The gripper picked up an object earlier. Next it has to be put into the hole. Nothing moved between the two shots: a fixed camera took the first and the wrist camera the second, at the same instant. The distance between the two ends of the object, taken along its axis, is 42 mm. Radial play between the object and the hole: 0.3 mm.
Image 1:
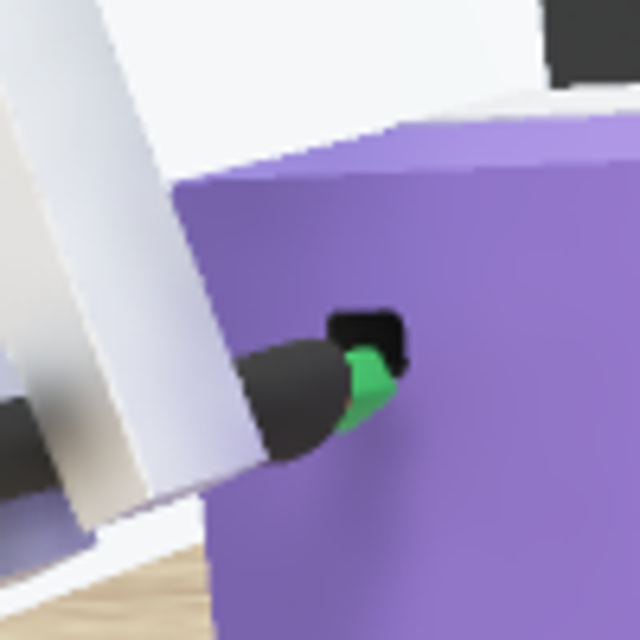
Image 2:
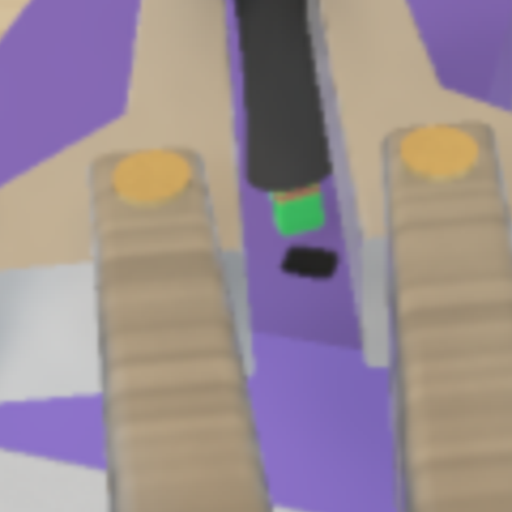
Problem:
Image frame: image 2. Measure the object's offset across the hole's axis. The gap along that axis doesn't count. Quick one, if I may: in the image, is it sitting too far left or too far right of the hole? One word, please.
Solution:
left
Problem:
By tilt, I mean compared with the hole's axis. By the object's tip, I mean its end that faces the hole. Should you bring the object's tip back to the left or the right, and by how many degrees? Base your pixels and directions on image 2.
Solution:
The left, 2°
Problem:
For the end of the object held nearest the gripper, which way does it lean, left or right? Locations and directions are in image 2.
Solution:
left
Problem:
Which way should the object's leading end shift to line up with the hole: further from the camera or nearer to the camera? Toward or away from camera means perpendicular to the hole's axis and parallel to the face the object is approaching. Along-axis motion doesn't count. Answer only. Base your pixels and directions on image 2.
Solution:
Nearer
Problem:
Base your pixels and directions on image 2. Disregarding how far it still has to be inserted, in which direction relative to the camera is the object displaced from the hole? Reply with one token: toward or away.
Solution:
away
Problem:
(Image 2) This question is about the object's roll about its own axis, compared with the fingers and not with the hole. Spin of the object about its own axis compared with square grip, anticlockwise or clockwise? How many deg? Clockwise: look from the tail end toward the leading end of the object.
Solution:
Anticlockwise, 10°
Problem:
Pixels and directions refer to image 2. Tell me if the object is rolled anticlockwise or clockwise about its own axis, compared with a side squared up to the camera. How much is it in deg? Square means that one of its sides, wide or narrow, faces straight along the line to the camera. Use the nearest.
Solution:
Can't tell exactly from this view: probably between 1° clockwise and 30° anticlockwise. A closer look or another angle would help.
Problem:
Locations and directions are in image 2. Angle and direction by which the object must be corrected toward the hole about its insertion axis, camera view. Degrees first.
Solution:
30° clockwise
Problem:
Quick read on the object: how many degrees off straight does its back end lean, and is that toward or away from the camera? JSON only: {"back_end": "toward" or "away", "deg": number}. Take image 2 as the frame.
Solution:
{"back_end": "toward", "deg": 3}
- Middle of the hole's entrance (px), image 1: [366, 345]
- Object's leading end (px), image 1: [359, 389]
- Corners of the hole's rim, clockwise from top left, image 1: [325, 313], [400, 310], [407, 378], [332, 381]
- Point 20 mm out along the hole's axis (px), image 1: [153, 405]
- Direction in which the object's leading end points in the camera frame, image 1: [0.47, 0.02, 0.88]
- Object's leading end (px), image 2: [299, 220]
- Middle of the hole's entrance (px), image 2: [310, 262]
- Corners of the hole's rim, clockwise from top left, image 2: [290, 244], [340, 252], [330, 280], [279, 271]
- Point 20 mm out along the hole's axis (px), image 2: [297, 88]
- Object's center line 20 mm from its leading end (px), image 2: [277, 53]
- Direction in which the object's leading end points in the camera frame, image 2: [0.10, 0.84, 0.54]
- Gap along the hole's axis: 3.1 mm
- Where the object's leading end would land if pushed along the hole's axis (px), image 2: [301, 245]
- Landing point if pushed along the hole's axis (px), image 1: [391, 380]
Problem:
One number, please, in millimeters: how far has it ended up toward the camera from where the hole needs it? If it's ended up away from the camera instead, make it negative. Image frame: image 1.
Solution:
+1.0 mm
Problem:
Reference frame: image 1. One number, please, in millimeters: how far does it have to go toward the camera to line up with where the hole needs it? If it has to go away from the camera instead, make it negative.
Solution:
-1.0 mm
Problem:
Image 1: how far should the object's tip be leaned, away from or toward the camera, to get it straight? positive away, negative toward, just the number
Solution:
-2°
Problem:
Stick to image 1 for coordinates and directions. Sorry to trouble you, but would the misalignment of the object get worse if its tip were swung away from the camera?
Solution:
Yes
